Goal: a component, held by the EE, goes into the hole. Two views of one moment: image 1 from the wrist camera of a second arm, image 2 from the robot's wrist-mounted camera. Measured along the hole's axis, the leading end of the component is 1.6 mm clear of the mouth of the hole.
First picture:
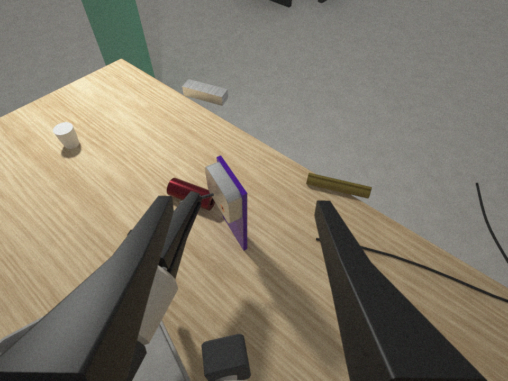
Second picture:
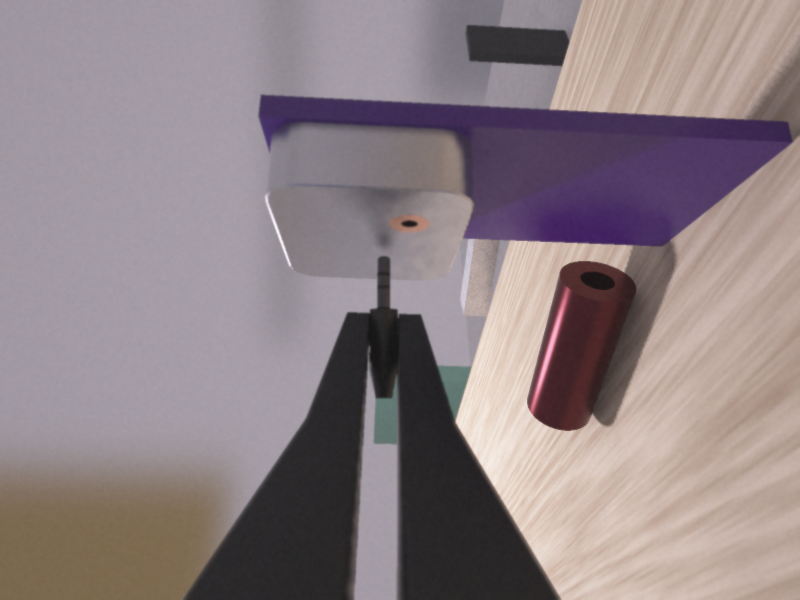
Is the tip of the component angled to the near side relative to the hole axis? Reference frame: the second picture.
Yes

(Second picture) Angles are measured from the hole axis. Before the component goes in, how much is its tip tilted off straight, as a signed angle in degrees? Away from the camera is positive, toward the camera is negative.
-10.5°

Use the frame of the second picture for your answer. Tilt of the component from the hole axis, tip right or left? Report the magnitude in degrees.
Left, 1.3 degrees

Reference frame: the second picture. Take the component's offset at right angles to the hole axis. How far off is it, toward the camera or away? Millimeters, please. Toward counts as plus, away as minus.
-17.2 mm
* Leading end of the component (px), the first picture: (213, 194)
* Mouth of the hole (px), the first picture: (222, 208)
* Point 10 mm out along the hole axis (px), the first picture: (214, 212)
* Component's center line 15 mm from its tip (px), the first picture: (200, 198)
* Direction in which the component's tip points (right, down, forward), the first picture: [0.94, -0.27, 0.19]
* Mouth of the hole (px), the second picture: (409, 223)
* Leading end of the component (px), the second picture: (383, 257)
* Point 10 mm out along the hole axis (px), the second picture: (408, 263)
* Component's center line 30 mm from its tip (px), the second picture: (383, 371)
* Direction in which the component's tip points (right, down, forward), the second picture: [0.00, -0.99, 0.13]
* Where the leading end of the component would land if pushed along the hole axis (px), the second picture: (384, 251)
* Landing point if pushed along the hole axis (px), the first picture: (215, 193)

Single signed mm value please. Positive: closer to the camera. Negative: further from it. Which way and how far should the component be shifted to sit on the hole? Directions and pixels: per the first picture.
5.2

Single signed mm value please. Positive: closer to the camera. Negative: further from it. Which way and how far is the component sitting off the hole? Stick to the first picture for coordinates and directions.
-5.2

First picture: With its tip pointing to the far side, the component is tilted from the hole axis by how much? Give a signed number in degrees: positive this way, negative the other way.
-7.3

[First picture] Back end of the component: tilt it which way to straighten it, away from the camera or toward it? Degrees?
Toward the camera, 7.3°
